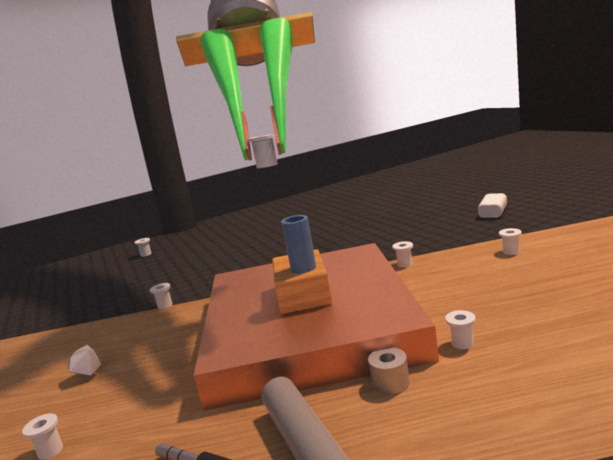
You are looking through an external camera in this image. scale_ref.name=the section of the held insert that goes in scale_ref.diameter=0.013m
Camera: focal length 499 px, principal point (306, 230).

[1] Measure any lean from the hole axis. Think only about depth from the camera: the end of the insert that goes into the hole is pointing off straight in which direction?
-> Toward the camera
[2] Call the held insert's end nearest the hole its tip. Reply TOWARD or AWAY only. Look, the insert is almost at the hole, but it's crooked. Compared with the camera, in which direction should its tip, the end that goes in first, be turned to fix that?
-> AWAY
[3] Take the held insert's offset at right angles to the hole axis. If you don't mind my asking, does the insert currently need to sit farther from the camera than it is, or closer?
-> farther
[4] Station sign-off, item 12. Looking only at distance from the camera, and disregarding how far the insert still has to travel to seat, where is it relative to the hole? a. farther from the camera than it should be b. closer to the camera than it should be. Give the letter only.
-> b
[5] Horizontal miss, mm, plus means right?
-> -10.6 mm
